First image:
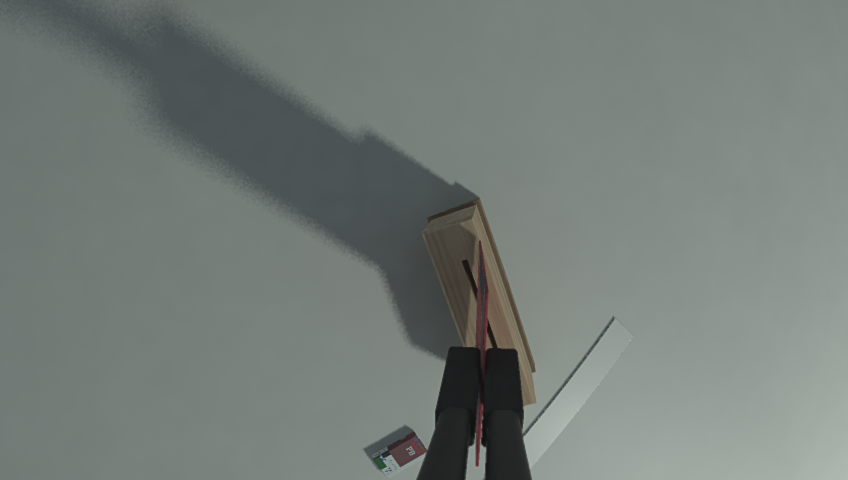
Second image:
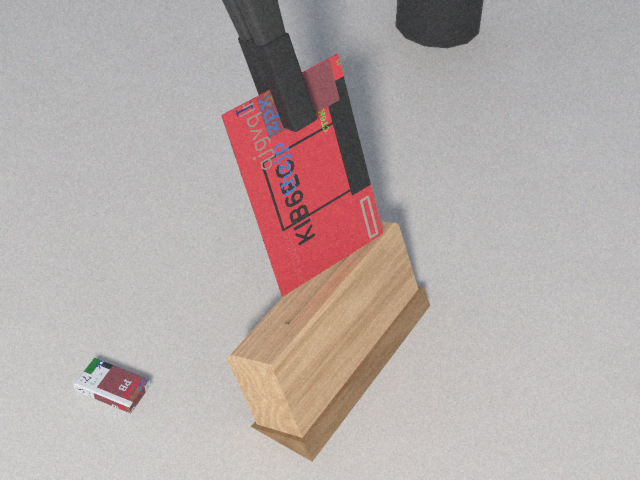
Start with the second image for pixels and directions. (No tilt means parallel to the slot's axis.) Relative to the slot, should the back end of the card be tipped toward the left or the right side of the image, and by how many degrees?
Toward the left side, 3 degrees

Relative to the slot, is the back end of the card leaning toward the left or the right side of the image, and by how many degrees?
Toward the right side, 3 degrees

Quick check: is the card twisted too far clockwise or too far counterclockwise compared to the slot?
clockwise

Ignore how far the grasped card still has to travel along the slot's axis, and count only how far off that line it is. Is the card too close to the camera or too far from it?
Too far

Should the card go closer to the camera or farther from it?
Closer

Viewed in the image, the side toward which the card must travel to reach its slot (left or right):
Left

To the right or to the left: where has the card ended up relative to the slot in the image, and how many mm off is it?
To the right, 6 mm

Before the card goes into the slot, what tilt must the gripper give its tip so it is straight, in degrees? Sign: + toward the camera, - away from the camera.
+2°

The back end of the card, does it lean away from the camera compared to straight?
No

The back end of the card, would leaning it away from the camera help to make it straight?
Yes
